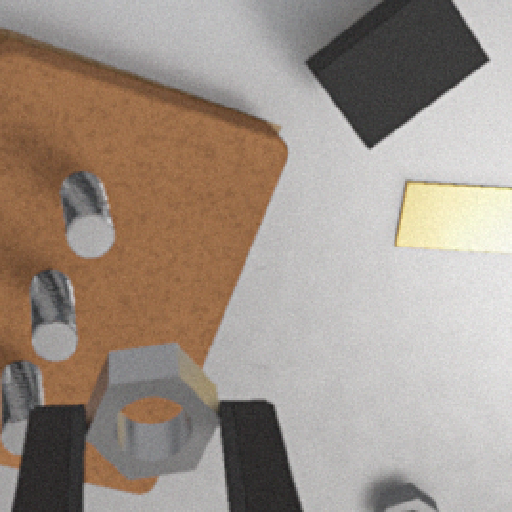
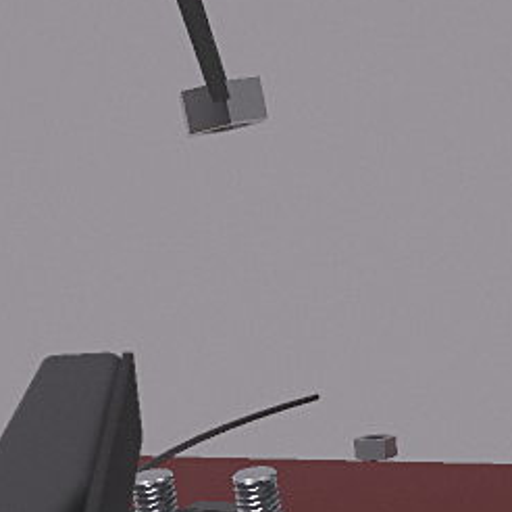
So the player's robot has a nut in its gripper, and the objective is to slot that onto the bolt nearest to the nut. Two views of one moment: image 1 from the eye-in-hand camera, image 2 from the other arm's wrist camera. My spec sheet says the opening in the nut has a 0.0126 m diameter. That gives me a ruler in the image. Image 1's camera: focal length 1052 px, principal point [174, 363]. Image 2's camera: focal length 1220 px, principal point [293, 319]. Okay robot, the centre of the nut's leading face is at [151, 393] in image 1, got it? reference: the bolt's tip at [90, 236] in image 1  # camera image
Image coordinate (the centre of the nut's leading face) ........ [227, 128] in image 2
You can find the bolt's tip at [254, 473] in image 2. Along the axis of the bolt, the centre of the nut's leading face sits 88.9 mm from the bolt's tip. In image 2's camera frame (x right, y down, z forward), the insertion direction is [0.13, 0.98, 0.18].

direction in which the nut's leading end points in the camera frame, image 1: [-0.05, -0.54, 0.84]
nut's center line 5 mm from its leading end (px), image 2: [223, 108]
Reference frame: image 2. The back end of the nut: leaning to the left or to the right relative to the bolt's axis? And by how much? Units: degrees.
left, 3.9°
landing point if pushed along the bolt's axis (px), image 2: [275, 475]
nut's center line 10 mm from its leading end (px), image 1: [152, 428]
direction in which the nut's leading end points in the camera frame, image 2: [0.20, 0.98, 0.09]
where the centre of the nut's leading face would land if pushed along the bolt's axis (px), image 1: [107, 213]
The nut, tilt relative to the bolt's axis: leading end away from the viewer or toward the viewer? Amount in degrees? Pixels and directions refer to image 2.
toward, 5.5°
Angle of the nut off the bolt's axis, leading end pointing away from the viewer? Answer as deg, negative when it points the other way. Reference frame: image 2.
-5.5
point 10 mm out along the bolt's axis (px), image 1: [93, 252]
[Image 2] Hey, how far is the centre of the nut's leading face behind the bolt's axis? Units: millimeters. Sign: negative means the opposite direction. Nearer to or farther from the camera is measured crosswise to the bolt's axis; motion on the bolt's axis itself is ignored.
-4.6
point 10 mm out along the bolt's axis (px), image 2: [248, 436]
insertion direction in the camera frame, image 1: [-0.14, -0.47, 0.87]
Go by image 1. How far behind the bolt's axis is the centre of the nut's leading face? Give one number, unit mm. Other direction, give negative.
-5.0
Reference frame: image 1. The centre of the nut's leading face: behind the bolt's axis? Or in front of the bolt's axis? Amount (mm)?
in front, 5.0 mm
